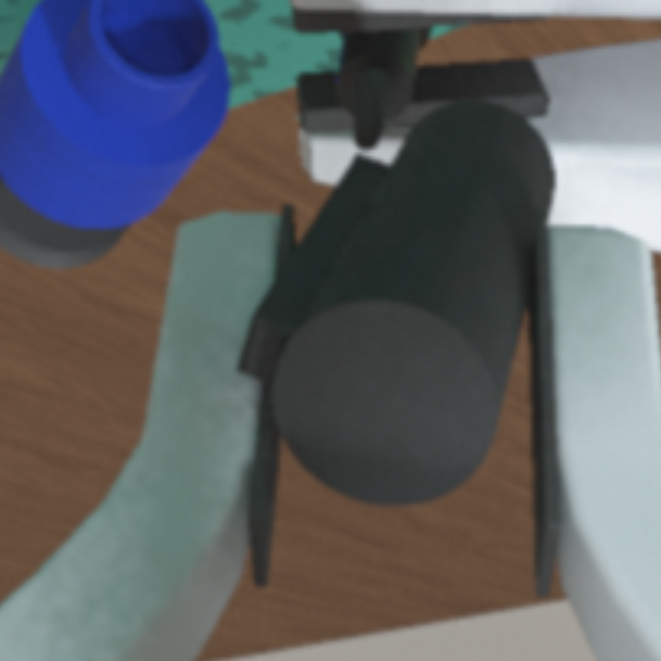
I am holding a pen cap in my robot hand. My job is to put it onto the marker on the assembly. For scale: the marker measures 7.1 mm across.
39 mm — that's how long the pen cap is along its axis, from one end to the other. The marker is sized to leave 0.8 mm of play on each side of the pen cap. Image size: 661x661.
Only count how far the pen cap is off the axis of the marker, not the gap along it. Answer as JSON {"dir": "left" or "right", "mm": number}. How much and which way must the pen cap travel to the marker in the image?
{"dir": "left", "mm": 9}

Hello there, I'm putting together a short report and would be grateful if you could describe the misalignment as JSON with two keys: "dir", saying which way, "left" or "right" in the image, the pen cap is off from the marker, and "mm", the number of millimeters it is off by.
{"dir": "right", "mm": 9}

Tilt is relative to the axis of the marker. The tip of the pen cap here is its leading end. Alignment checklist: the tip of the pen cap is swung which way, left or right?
right

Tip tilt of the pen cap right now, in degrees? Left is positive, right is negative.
-7.6°

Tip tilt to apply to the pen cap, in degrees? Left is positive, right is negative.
+7.6°

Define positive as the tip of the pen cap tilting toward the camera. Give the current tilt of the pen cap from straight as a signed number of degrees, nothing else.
-8.8

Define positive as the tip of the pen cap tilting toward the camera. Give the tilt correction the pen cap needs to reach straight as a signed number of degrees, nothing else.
8.8
